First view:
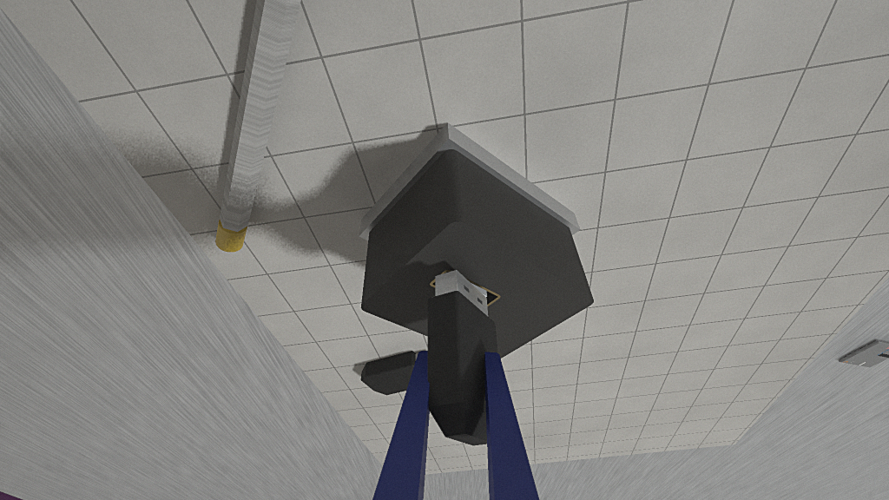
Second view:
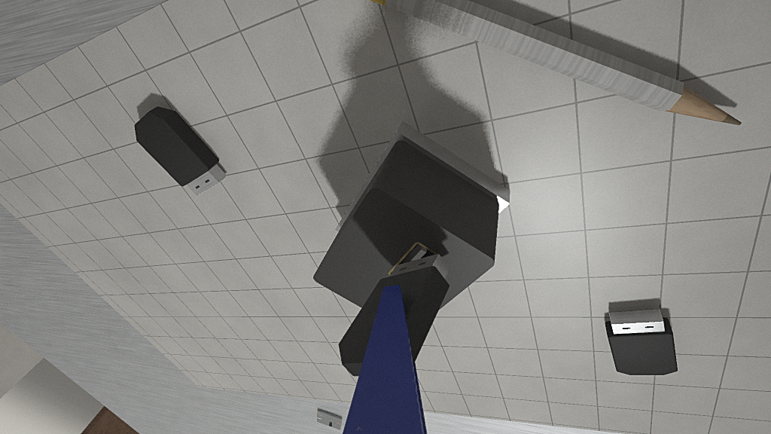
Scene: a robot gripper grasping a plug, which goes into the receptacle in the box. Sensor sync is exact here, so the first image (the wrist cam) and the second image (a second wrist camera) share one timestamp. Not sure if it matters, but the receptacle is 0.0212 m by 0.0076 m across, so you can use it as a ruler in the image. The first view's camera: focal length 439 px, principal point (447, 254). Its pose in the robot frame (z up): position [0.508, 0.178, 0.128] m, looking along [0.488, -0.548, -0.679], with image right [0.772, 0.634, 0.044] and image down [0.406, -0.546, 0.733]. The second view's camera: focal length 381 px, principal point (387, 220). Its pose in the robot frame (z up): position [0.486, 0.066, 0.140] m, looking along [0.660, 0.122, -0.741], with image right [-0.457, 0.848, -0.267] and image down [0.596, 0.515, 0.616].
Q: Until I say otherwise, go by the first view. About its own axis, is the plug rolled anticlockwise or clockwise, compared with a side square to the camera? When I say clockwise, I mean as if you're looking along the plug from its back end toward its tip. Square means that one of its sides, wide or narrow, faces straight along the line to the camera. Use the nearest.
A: Anticlockwise
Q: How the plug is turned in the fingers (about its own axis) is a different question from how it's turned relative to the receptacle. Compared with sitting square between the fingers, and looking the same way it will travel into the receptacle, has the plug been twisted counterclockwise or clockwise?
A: counterclockwise
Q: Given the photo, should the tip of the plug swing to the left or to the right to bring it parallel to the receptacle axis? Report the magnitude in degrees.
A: Left, 2 deg
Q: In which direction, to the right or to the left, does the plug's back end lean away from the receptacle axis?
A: Left
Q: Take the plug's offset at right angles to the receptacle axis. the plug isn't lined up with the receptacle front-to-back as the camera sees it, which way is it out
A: forward, toward the camera
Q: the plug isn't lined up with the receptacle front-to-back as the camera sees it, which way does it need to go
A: back, away from the camera
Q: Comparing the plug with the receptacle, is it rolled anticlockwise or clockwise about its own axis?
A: Clockwise
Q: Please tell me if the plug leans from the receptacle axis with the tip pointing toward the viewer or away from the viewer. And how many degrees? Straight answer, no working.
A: Toward, 10 deg
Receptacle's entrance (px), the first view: (465, 290)
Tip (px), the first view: (462, 287)
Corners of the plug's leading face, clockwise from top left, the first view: (434, 275), (456, 269), (486, 297), (466, 302)
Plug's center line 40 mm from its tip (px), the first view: (469, 425)
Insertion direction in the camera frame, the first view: [-0.04, -0.73, 0.68]
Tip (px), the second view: (422, 266)
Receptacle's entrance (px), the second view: (411, 264)
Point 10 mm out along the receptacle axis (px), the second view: (405, 284)
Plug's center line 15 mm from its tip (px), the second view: (405, 296)
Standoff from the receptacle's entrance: 2.2 mm
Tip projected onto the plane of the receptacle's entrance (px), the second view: (423, 262)
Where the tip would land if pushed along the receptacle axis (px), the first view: (461, 281)
